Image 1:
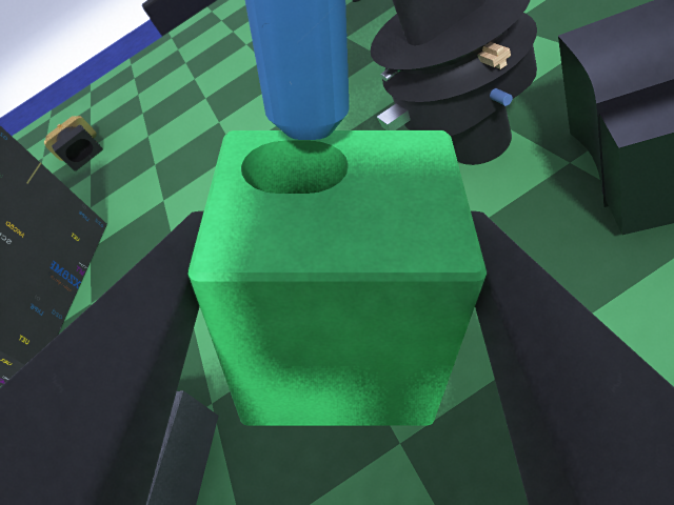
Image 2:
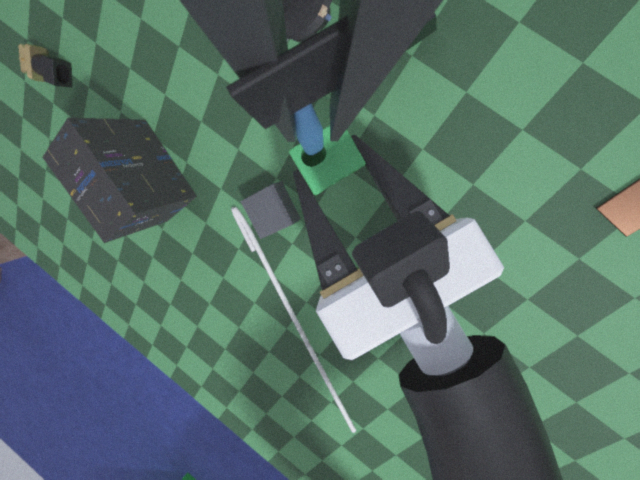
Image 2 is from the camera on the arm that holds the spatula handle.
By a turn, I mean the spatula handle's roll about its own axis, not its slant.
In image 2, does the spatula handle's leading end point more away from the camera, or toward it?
Away
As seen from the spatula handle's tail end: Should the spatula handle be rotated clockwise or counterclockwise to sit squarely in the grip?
Clockwise
